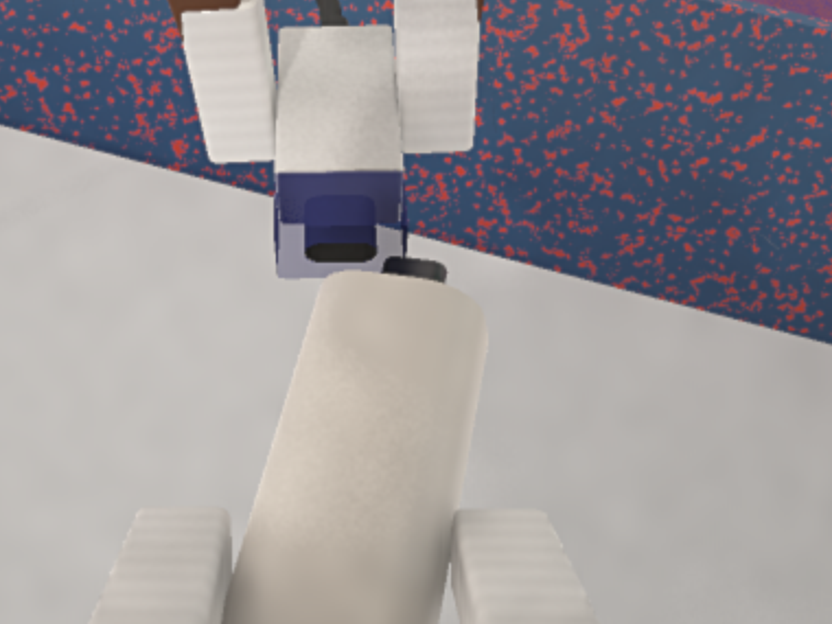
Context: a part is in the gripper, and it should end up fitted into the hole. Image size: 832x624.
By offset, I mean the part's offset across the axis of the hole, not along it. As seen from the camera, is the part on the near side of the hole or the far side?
far

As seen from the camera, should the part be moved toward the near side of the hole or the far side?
near

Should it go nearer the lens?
Yes

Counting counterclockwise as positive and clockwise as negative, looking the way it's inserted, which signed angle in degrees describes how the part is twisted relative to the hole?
10°

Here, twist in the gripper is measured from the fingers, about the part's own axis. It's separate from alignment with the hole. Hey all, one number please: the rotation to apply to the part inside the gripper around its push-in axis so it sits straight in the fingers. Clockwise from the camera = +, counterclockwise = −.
11°

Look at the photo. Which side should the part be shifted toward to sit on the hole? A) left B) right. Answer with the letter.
A

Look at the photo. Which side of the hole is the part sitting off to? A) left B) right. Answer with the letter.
B

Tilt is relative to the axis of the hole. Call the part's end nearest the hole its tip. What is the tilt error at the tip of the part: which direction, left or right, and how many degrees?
Right, 16°

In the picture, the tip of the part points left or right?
right

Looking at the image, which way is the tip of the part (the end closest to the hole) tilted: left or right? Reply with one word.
right
